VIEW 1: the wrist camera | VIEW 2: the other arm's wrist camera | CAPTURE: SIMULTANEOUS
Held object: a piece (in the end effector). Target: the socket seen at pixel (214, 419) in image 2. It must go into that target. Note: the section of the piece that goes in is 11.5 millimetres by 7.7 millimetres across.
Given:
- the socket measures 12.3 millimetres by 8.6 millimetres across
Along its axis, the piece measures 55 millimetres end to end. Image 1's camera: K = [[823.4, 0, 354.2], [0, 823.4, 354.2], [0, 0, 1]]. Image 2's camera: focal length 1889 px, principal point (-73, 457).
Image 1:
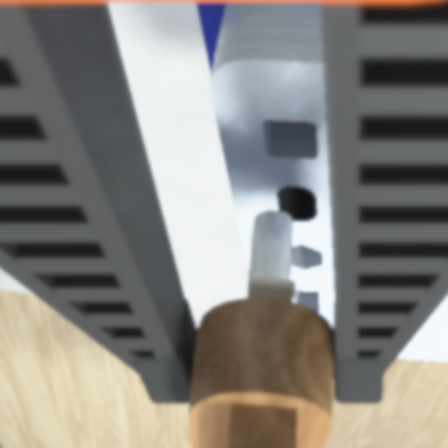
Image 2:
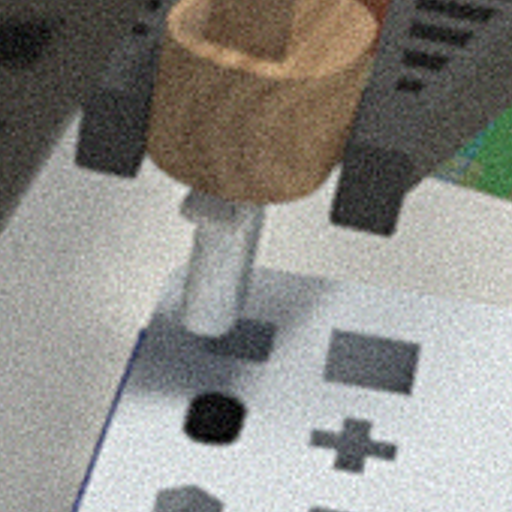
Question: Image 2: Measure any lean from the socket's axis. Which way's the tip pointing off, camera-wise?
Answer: Toward the camera.
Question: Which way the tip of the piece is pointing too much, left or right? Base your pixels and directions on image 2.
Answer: It points too much to the left.
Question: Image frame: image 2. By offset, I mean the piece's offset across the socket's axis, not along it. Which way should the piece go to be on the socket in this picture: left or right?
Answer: right
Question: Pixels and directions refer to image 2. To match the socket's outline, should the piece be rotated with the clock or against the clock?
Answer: against
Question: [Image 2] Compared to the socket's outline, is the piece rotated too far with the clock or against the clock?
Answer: with
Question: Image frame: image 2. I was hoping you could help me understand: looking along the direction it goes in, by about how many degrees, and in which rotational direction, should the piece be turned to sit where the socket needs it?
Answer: 11° counterclockwise
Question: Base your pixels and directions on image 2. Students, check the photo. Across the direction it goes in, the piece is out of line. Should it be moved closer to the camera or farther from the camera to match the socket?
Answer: Closer
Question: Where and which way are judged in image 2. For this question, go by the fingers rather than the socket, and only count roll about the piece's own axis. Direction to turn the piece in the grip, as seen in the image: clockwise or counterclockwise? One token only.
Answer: counterclockwise
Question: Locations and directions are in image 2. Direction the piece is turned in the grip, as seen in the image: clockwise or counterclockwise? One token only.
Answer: clockwise
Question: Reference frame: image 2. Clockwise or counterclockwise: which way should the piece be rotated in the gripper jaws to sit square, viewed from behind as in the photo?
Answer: Counterclockwise
